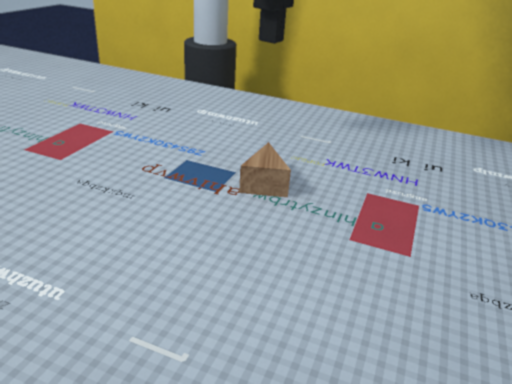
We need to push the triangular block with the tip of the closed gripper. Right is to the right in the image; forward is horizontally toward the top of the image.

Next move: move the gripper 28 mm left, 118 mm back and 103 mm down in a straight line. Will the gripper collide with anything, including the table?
Yes.
